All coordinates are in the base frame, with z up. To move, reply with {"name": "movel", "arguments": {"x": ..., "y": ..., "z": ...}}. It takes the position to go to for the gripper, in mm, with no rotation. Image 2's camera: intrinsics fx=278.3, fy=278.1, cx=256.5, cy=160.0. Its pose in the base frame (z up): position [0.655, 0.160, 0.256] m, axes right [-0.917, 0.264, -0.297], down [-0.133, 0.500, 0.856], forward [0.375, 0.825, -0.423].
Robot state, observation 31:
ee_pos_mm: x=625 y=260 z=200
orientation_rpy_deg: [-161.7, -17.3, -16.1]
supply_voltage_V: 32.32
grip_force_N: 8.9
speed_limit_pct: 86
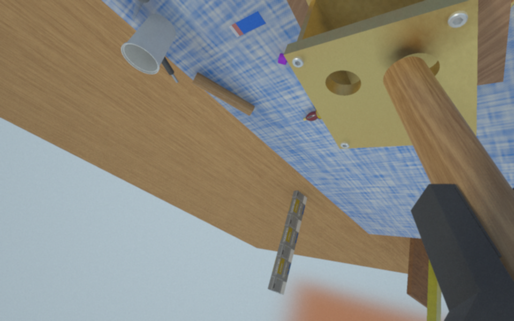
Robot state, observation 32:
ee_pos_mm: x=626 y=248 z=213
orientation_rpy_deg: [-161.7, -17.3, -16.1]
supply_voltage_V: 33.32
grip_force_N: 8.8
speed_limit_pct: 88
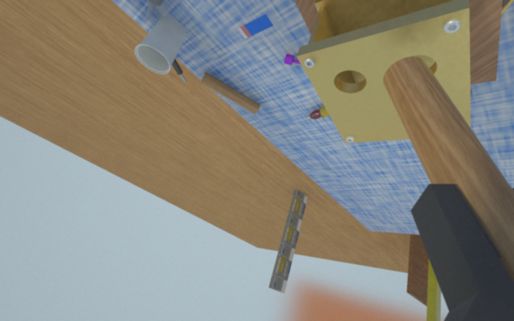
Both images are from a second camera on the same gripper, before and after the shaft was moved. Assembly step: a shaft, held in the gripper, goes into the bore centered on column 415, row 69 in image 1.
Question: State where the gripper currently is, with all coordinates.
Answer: x=626 y=248 z=213
